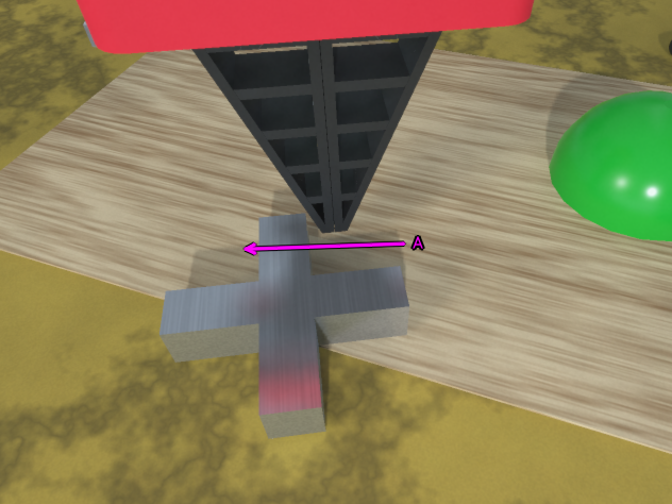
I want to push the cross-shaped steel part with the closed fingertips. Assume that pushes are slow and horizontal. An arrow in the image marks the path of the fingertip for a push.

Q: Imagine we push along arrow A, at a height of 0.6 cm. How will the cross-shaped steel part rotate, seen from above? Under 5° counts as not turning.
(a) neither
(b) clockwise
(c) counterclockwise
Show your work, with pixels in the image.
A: The push goes from [403, 243] to [246, 249].
In the image, it goes mostly left.
The center of mass is at [289, 313]. Projected to the push's height, it's at [290, 317].
The push's line passes above the center of mass.
Pushing left, above the center of mass, turns it counterclockwise.
Answer: c
